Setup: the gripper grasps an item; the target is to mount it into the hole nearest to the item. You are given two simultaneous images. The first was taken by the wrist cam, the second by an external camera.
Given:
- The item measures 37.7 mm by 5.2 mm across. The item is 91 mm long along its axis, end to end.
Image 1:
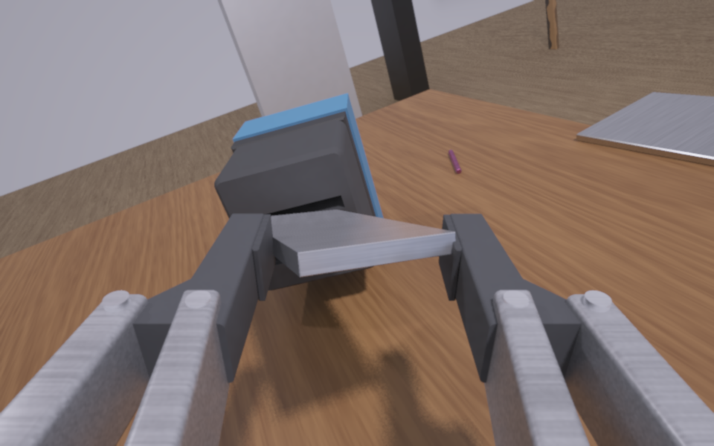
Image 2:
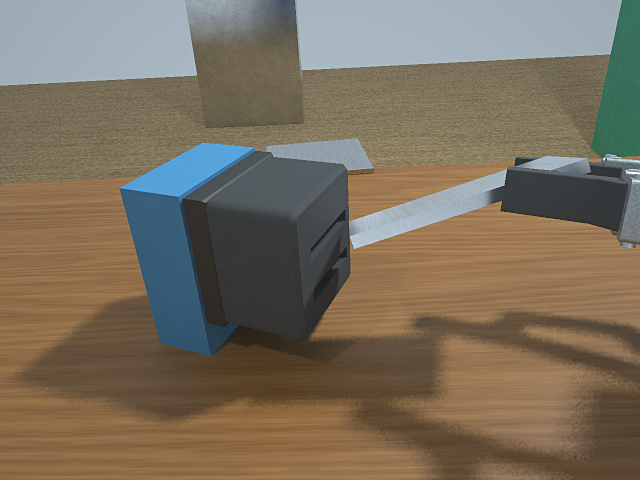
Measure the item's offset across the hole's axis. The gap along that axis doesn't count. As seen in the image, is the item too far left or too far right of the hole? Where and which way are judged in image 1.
Too far left
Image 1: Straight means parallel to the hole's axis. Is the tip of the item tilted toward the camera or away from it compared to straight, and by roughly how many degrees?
Away from the camera, 28°
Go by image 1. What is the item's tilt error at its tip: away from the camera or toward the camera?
The tip is off by 28° away from the camera.
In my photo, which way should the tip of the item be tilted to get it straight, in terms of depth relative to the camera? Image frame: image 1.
Toward the camera
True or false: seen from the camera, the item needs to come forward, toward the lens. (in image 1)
False
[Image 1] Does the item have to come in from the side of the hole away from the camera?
No
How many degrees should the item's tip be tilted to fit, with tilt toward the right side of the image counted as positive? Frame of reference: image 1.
14°
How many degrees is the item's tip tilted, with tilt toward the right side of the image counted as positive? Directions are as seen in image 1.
-14°
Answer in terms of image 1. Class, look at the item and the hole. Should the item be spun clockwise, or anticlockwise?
anticlockwise
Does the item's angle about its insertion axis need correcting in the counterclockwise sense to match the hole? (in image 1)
Yes.
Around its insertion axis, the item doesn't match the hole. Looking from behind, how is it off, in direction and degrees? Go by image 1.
Clockwise by 15°
